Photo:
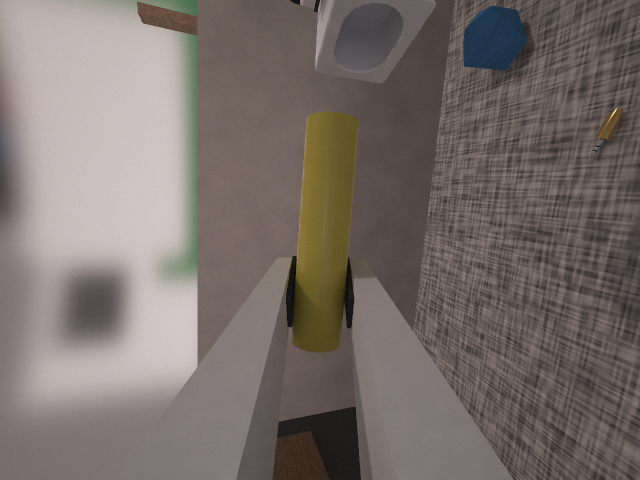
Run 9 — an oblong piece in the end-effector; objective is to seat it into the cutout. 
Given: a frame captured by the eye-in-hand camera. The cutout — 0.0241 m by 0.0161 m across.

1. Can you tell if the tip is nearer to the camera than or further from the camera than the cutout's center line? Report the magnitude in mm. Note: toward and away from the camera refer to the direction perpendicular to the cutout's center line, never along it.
2 mm nearer

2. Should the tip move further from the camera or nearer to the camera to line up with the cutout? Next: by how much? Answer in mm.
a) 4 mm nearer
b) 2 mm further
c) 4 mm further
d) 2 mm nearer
b

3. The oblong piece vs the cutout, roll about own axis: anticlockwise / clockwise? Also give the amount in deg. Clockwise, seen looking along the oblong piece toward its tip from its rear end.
11.4° anticlockwise

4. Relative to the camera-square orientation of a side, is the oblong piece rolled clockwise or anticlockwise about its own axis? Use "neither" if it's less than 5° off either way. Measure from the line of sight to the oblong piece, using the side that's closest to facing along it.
neither

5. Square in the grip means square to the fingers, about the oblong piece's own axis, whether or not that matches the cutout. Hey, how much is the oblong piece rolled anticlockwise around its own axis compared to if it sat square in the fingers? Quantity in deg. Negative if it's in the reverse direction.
0.5

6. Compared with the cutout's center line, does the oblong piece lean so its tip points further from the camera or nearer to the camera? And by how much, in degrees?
8.6° nearer

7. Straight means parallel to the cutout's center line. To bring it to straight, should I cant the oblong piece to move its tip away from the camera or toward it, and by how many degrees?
Tip away from the camera, 8.6°
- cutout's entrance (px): (366,43)
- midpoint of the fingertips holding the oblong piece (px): (320,270)
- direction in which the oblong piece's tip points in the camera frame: [0.07, -0.99, -0.07]
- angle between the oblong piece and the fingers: 63.8°
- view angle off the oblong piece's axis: 72.4°
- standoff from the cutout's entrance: 25 mm
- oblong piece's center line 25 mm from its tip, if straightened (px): (328,219)
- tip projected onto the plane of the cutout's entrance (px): (336,39)
